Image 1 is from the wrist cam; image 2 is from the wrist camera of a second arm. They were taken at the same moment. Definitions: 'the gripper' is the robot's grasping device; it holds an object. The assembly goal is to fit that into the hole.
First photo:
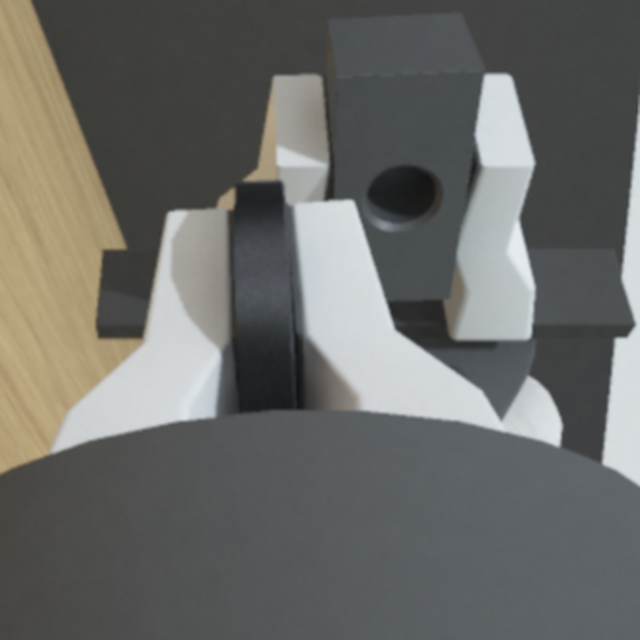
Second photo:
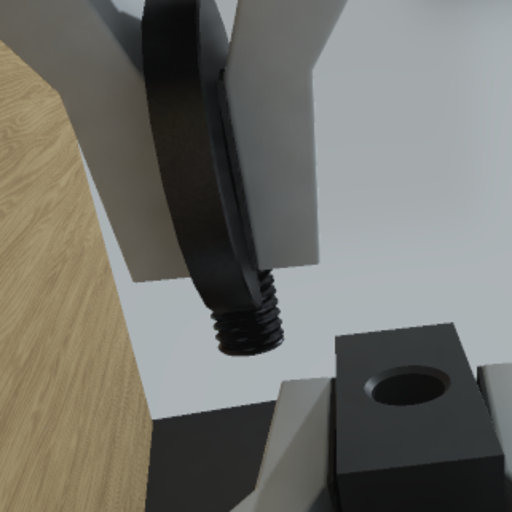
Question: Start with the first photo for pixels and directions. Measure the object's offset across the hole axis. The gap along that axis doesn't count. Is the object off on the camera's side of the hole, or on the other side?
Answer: the camera's side

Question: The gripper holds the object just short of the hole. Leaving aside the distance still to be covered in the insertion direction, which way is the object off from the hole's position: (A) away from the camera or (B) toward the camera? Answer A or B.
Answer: B

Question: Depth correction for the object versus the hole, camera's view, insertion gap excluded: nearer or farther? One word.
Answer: farther

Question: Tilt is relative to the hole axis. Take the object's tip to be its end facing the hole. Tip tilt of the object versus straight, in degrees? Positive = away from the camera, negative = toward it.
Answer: +3°

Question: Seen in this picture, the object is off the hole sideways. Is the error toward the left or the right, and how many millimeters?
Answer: Toward the left, 22 mm

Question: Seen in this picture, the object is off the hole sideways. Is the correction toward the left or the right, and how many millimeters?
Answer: Toward the right, 22 mm
